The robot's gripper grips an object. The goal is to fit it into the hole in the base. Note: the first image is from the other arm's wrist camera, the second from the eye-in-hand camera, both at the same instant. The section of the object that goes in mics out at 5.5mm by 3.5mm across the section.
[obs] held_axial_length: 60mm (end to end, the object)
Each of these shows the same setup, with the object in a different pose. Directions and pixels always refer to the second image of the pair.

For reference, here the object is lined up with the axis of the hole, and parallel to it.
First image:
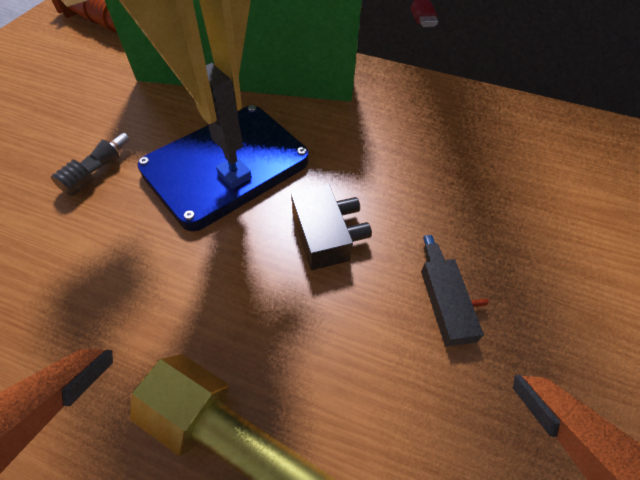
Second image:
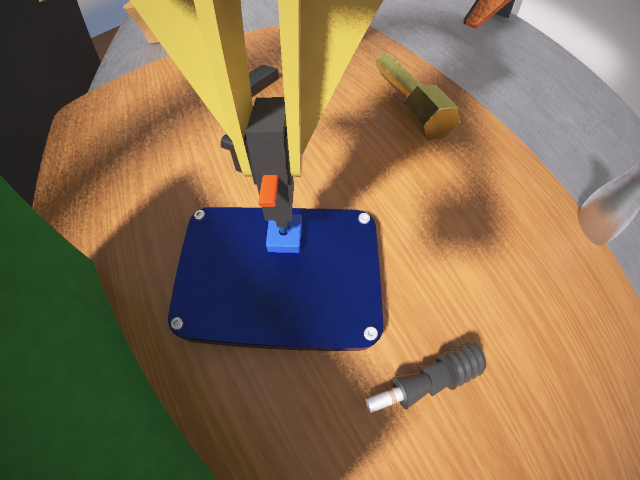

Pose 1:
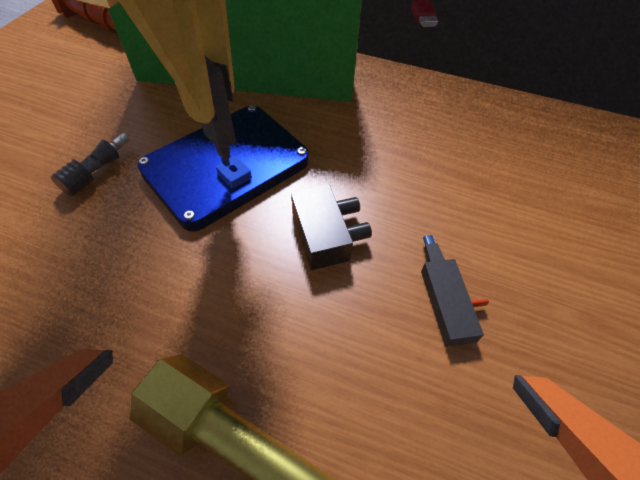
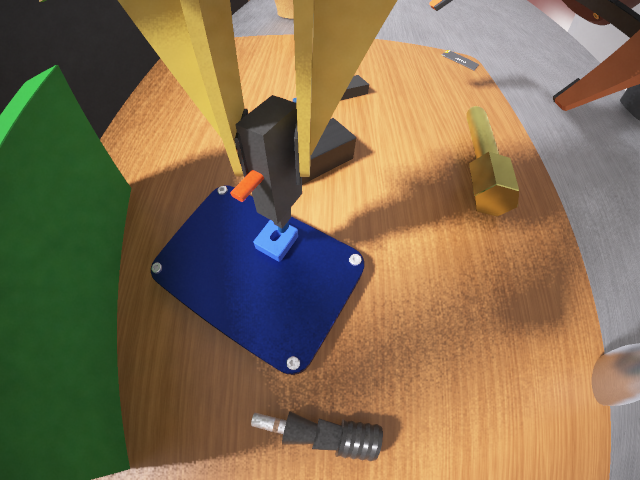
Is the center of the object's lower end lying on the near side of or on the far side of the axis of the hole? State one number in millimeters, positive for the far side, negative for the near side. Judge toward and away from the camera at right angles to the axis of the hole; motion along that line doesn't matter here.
-1.8

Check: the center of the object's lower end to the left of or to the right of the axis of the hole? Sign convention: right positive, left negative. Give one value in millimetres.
+4.1

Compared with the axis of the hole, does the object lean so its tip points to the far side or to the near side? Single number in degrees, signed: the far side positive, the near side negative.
0.0

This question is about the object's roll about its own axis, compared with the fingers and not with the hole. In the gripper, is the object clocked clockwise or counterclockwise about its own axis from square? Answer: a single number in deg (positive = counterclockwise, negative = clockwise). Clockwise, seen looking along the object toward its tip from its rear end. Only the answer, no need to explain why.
-30.6

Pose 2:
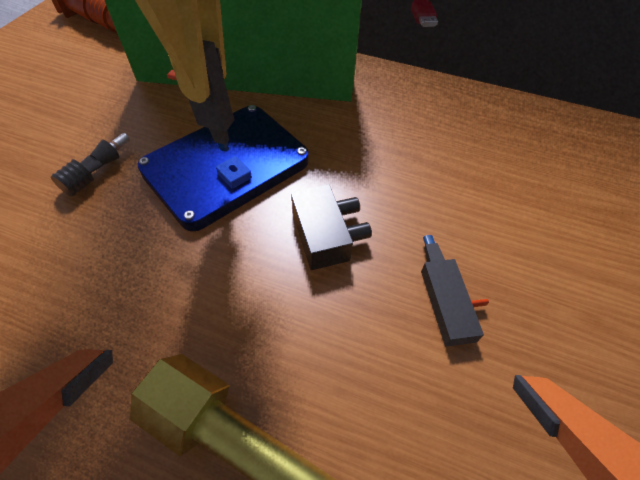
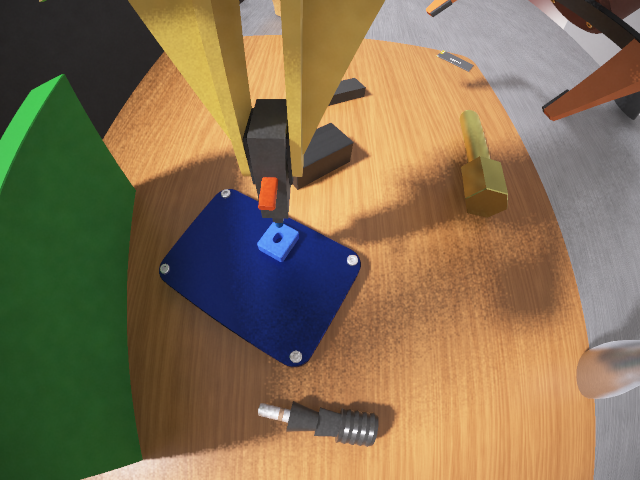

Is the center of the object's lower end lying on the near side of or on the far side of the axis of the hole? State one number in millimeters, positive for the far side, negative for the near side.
-1.7

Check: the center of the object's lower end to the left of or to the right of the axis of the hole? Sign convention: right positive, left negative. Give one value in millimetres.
+1.9

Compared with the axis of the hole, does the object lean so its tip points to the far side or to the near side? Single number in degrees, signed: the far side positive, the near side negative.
+3.0

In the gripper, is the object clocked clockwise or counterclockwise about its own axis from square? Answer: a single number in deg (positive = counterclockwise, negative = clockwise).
-0.1

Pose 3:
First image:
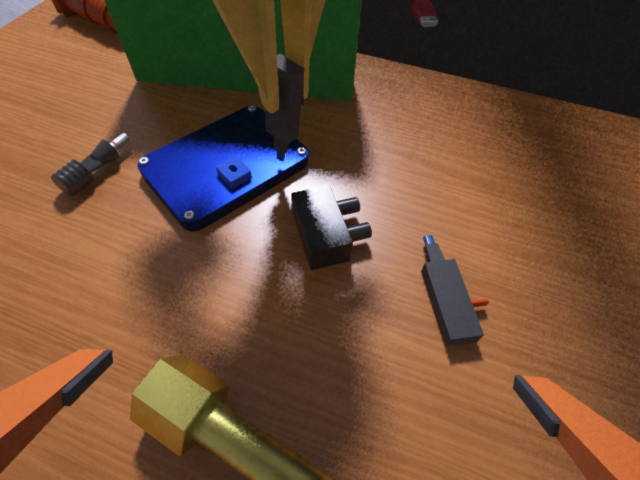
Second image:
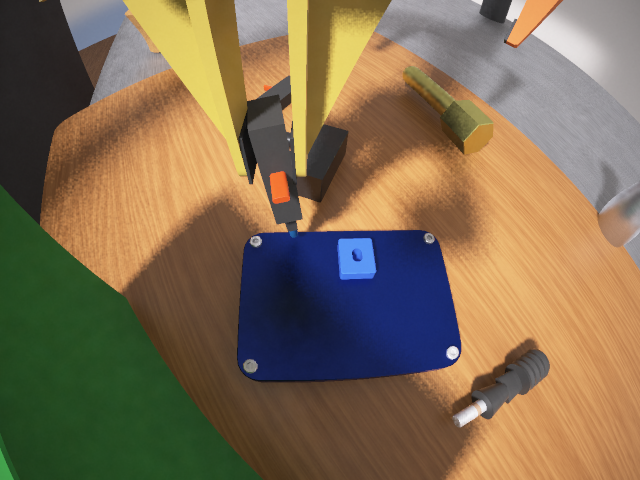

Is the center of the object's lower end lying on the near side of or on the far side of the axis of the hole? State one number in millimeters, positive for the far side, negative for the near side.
+7.7

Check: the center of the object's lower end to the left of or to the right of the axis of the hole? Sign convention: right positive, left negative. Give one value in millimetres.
-27.1

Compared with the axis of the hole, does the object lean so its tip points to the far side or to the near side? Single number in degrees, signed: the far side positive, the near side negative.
-1.0

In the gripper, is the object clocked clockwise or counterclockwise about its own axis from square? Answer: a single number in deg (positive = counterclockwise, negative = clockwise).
+11.9
